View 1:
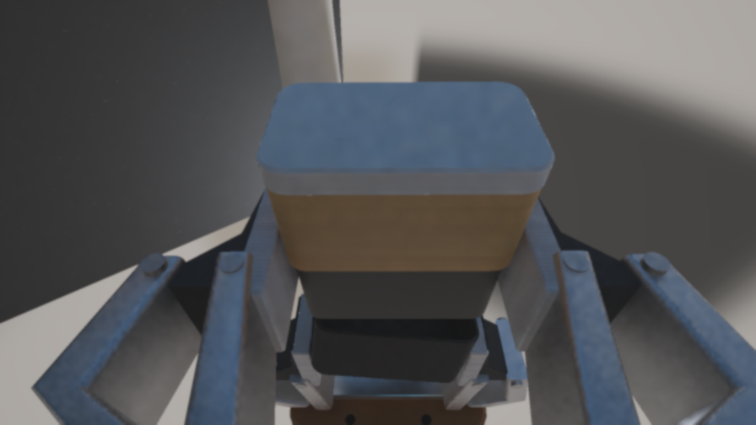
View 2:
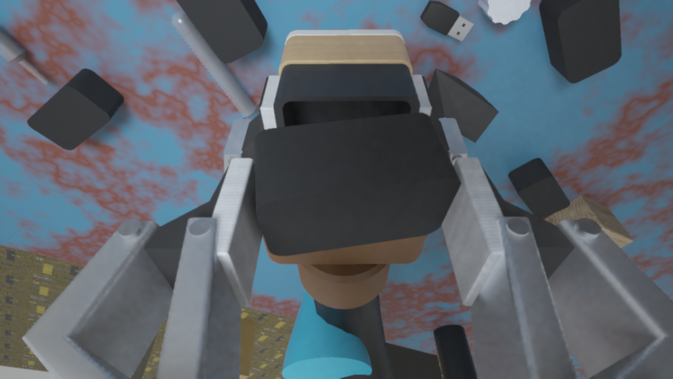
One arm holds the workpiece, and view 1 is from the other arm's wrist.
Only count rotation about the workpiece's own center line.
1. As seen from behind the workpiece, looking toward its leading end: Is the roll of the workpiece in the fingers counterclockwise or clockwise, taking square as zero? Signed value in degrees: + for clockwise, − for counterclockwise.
1

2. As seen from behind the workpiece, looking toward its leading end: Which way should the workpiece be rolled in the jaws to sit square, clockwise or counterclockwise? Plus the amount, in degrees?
counterclockwise, 1 degree

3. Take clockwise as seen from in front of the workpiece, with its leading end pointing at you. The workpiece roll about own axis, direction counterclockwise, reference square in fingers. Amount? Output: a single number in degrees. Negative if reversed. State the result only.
1
